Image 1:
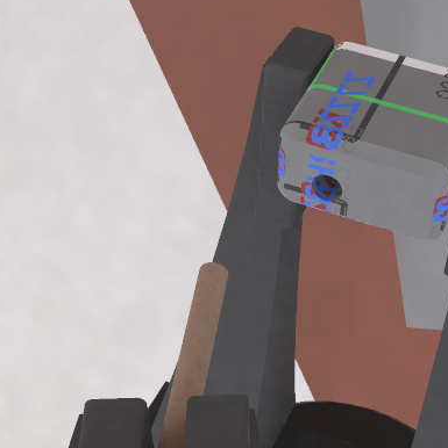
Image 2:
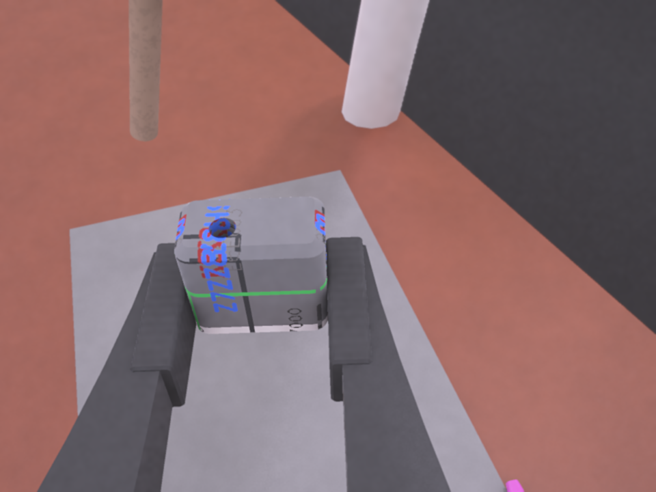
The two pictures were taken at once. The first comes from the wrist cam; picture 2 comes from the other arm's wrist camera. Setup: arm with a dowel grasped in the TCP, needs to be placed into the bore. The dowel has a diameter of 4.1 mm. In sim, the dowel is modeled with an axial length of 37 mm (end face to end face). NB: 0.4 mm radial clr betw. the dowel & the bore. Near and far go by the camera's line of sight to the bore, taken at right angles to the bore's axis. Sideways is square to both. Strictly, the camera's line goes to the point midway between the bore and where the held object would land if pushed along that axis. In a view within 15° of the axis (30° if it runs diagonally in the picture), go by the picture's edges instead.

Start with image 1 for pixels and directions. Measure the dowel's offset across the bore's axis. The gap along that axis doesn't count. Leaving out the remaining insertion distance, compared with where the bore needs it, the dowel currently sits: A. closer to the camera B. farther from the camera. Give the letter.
B
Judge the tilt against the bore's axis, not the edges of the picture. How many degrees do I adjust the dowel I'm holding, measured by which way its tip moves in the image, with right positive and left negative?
14°
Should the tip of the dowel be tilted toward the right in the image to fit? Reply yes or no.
yes
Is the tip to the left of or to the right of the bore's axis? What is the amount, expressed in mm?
7.8 mm left
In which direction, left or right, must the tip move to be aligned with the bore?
right
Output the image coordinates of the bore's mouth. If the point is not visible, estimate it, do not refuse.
(326, 188)
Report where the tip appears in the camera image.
(213, 272)
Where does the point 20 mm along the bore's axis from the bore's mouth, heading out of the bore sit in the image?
(278, 272)
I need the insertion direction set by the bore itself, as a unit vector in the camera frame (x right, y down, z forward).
[0.36, -0.71, 0.61]
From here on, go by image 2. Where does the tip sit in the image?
(144, 131)
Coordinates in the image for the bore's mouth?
(222, 227)
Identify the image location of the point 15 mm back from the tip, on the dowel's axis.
(145, 50)
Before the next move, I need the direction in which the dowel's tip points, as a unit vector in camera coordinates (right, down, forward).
[-0.22, 0.60, 0.77]
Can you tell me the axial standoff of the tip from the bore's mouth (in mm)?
23.1
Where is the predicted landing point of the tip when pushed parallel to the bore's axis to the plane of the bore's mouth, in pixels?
(174, 232)
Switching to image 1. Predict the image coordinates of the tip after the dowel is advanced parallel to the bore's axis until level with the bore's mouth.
(274, 176)
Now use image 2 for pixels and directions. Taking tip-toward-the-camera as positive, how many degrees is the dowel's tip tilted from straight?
-7 degrees
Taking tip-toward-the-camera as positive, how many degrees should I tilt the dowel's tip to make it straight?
7 degrees
